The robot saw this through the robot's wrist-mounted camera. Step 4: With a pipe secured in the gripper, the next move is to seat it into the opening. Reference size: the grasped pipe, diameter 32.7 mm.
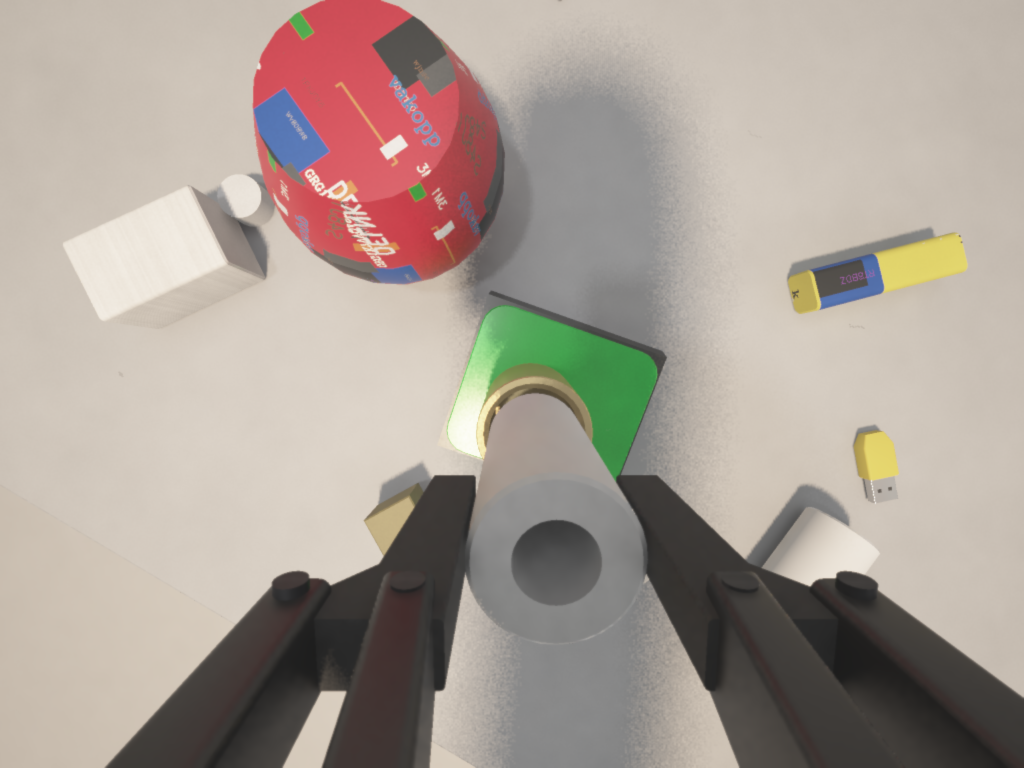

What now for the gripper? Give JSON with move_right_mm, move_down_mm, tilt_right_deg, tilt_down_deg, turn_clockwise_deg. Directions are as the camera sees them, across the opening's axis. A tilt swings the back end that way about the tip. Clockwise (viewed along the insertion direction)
{"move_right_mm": 0.0, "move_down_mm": -0.1, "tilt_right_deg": 0, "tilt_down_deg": 0, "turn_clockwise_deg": 0}
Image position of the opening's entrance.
[534, 434]
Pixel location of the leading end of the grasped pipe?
[535, 438]
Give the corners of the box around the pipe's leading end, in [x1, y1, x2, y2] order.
[489, 393, 580, 483]
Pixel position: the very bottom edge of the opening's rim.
[534, 478]
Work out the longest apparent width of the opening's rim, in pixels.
91
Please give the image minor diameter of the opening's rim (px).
89
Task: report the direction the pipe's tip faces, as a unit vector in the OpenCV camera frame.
[0.00, -0.13, 0.99]
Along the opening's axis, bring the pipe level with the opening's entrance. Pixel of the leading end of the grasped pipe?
[534, 434]
